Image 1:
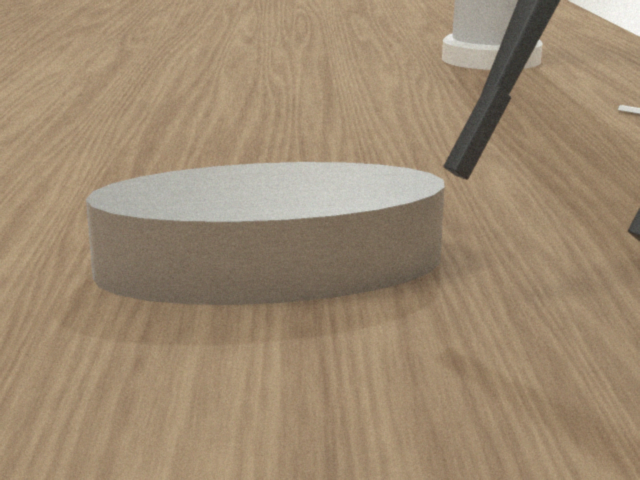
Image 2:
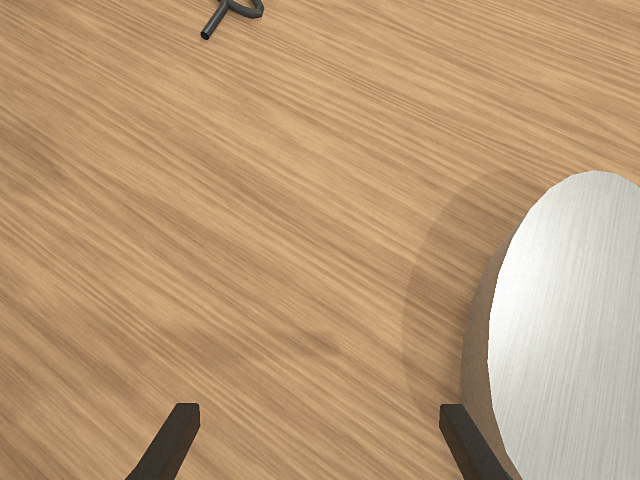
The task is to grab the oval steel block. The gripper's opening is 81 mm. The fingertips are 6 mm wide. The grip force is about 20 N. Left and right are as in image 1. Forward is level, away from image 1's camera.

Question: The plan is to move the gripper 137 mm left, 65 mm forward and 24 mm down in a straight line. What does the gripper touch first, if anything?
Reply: The oval steel block
